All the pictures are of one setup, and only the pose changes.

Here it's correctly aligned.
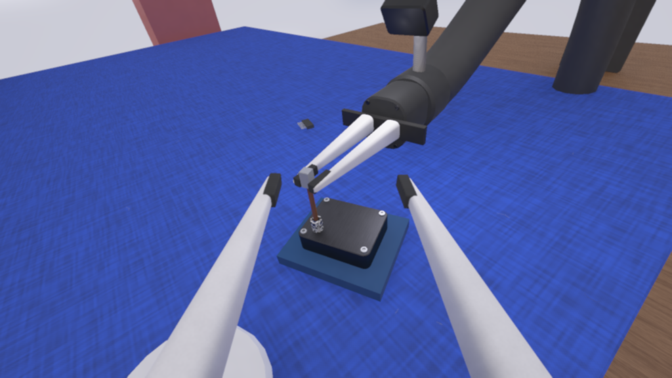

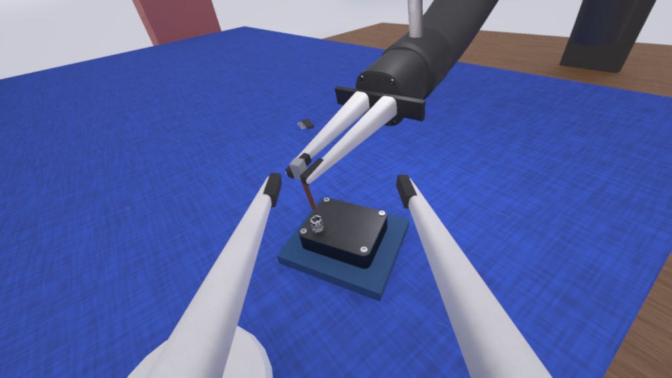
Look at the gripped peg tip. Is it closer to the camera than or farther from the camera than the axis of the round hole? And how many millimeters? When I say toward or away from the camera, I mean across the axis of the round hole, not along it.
2.1 mm farther
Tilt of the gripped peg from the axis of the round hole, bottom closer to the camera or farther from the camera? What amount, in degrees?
5 degrees farther
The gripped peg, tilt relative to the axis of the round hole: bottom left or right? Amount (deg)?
6 degrees right
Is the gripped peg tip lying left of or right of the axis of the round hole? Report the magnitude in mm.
0.4 mm right
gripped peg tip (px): [314, 208]
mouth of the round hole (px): [316, 219]

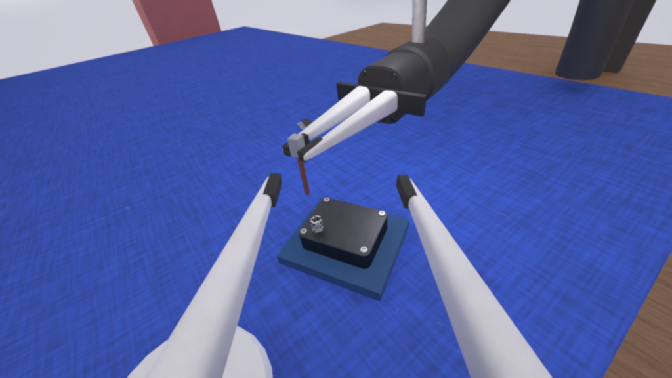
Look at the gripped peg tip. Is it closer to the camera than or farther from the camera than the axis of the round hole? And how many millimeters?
2.3 mm farther
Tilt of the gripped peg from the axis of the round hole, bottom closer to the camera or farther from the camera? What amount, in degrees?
0 degrees
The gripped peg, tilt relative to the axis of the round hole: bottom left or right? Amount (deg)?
0 degrees
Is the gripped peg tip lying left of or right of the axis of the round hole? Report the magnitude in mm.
2.4 mm left
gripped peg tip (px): [307, 193]
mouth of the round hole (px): [316, 219]
